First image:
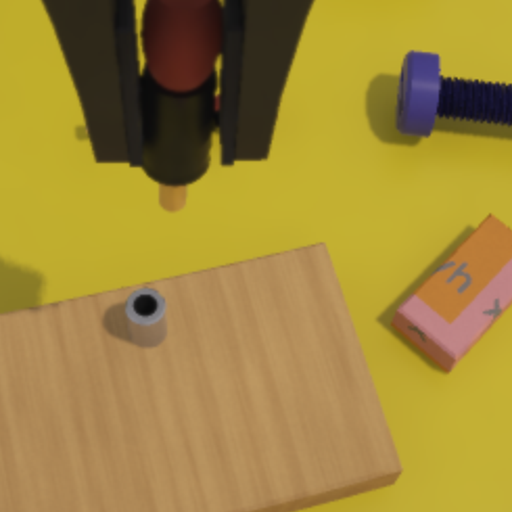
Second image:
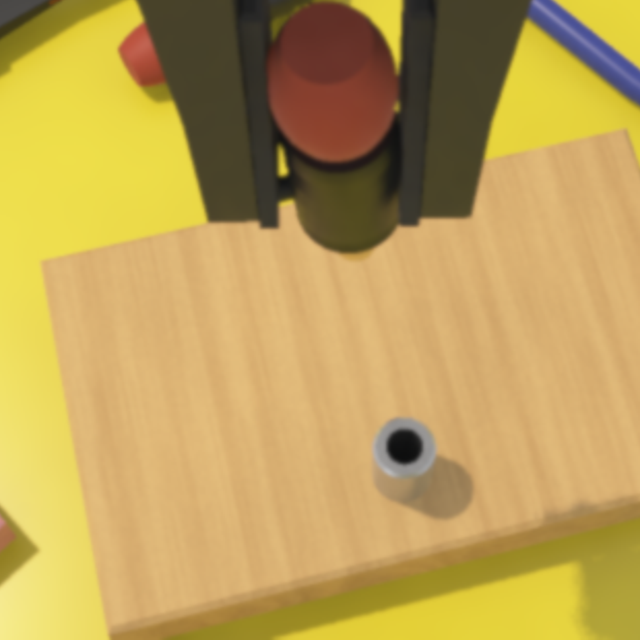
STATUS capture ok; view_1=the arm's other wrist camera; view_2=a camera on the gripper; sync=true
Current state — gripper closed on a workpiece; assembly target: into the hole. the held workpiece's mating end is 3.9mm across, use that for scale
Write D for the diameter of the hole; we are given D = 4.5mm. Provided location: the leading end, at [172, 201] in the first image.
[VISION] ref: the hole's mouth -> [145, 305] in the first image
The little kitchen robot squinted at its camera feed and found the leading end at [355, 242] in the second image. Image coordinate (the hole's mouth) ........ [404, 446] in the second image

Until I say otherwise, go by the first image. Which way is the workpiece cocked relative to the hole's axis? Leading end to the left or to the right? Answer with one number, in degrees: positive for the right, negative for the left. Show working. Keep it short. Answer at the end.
Leading end at [172, 201]
30 mm back along its center line: [180, 62]
If it were straight, that would be at [168, 74]
The difference has a component of 13.2 px to the right
At about 8.39 px/mm, that's 13.2 / 8.39 = 1.6 mm
Its rear end leans asin(1.6 / 30) = 3° that way, so its leading end points to the left
Final answer: -3

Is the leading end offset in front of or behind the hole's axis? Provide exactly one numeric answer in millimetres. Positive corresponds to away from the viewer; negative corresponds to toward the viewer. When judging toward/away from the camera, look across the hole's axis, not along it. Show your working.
The first image: leading end at [172, 201], hole at [145, 305]
The second image: leading end at [355, 242], hole at [404, 446]
Let g be the gap along the axis, d the offset away from the first image's camera, and s the offset to the right in the first image
s ≈ 5.4 mm
In the first image it looks 14.3 mm out along the axis: 0.42 g + 0.91 d - 0.03 s = 14.3
In the second image it looks 18.2 mm out along the axis: 0.27 g - 0.95 d - 0.18 s = 18.2
Solving: g = 48.4 mm, d = -6.4 mm
Final answer: -6.4

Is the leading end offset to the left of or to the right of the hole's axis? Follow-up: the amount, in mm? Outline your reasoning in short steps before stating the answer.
Leading end at [172, 201], hole at [145, 305]
Gap along the axis ≈ 48.4 mm
Pushed straight in, it lands at [177, 334]
Its miss has a component of 29.7 px to the right
Scale that way ≈ 5.51 px/mm
Offset = 29.7 / 5.51 = 5.4 mm
Final answer: 5.4 mm right

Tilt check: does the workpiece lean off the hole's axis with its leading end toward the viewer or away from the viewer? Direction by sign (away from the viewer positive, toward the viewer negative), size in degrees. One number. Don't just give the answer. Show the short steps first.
Leading end at [172, 201]
30 mm back along its center line: [180, 62]
If it were straight, that would be at [168, 74]
The difference has a component of 11.6 px away from the viewer
At about 6.72 px/mm, that's 11.6 / 6.72 = 1.7 mm
Its rear end leans asin(1.7 / 30) = 3° that way, so its leading end points toward the viewer
Final answer: -3
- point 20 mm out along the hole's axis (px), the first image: [140, 255]
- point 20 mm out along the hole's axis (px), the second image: [409, 394]
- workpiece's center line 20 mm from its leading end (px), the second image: [344, 162]
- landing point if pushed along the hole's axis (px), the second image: [355, 398]

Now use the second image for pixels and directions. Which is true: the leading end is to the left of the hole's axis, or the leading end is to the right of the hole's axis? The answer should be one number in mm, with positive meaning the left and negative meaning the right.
6.1

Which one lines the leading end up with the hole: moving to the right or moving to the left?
right
